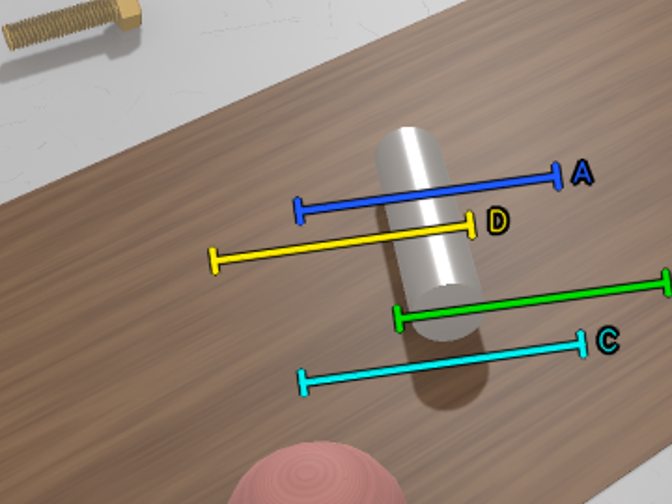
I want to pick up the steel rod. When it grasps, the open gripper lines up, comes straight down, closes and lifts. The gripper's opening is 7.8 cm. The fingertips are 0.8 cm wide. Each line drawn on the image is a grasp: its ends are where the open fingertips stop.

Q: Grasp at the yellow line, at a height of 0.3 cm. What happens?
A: It's held firmly, and lifts cleanly.
